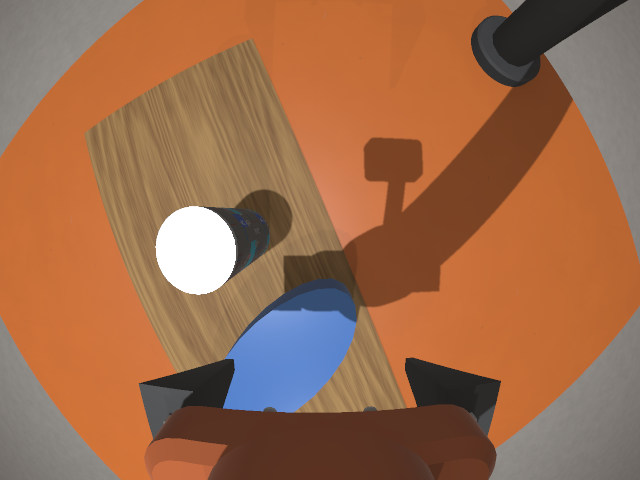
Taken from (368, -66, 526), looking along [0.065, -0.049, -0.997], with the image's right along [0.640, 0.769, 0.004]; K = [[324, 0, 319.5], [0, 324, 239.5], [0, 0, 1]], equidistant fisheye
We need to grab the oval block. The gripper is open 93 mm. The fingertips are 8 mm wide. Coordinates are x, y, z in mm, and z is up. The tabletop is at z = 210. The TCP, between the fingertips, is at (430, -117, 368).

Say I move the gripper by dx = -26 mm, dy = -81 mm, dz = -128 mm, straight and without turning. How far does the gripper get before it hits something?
About 139 mm

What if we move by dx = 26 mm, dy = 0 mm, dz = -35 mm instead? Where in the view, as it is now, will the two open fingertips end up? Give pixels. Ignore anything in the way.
(273, 369) and (413, 365)

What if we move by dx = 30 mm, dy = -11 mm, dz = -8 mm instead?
(259, 403) and (414, 399)

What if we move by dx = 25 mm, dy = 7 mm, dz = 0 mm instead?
(273, 389) and (437, 383)

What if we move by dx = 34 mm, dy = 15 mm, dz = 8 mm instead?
(295, 401) and (461, 390)

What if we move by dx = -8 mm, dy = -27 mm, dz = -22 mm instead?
(205, 362) and (353, 366)

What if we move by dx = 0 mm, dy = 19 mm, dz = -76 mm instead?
(277, 305) and (400, 303)

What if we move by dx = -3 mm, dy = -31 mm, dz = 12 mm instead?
(187, 397) and (359, 404)

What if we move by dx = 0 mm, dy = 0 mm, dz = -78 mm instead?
(259, 319) and (379, 319)
